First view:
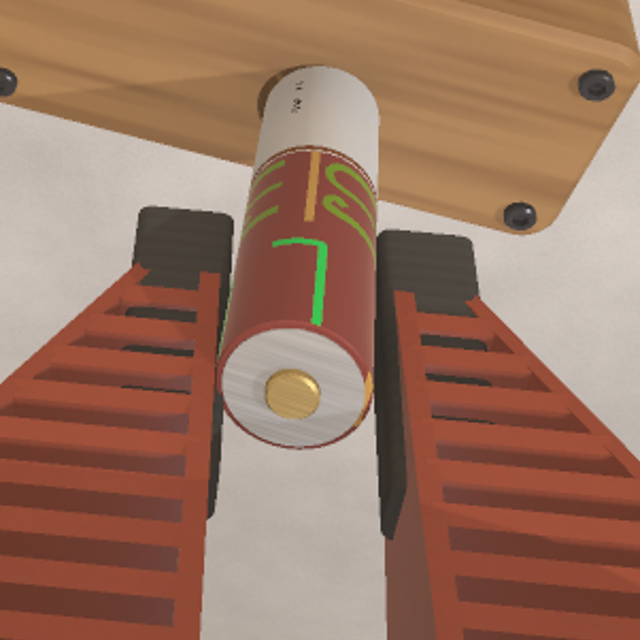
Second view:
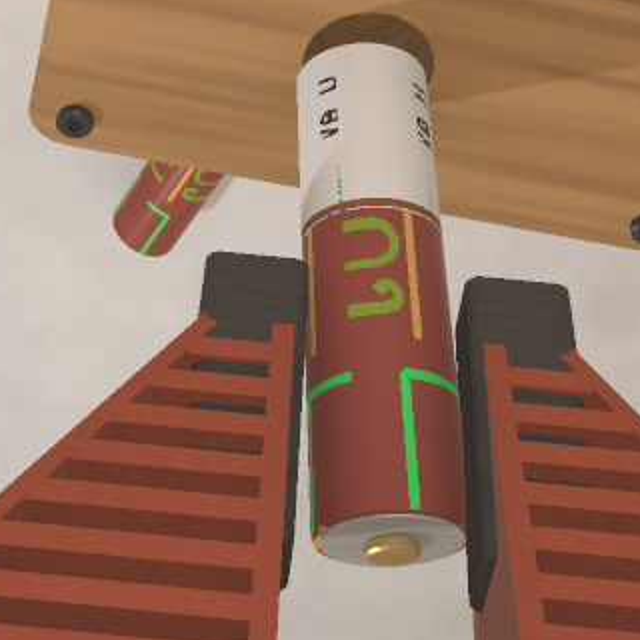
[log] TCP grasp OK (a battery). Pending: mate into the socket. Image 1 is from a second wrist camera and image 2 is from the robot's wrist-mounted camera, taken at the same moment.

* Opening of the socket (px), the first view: (315, 108)
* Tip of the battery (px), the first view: (321, 116)
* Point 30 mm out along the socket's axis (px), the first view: (301, 302)
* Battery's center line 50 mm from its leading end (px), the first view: (292, 389)
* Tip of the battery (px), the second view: (360, 79)
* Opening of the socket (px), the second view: (368, 65)
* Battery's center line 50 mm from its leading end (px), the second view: (392, 542)
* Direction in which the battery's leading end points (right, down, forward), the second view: [-0.01, -0.75, 0.66]
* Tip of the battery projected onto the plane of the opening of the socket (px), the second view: (360, 69)
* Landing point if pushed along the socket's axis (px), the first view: (322, 106)
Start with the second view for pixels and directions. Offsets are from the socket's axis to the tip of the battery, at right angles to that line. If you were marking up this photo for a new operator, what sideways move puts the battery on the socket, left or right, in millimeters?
Right, 1 mm
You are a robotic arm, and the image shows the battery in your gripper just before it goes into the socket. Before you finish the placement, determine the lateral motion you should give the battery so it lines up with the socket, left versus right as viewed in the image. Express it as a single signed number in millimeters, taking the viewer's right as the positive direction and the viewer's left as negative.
+1 mm
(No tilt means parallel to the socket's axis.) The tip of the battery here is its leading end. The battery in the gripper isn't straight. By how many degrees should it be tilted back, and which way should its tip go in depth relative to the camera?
15°, tip away from the camera
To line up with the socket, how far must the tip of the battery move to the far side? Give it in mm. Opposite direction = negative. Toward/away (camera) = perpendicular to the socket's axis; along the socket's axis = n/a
0
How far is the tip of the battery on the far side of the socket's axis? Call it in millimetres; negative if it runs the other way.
0
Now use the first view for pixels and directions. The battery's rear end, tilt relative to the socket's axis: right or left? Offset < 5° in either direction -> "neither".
neither
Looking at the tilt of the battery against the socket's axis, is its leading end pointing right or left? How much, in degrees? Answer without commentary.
Right, 1°
